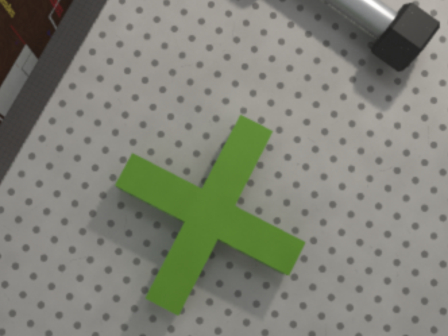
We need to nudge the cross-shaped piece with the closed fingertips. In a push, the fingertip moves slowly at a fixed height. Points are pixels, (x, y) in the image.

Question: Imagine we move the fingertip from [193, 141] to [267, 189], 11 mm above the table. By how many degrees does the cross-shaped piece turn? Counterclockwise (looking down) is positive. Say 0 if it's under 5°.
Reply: -35
